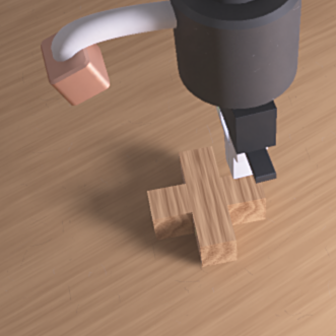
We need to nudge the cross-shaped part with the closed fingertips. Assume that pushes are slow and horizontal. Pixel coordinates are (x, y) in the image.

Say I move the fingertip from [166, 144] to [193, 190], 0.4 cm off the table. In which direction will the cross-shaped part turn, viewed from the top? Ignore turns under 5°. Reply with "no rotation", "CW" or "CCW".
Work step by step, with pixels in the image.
In the image, it goes mostly down.
The center of mass is at [207, 205]. Projected to the push's height, it's at [208, 212].
The push's line passes through the center of mass.
Pushing down, through the center of mass, slides it with almost no turn.
Answer: no rotation
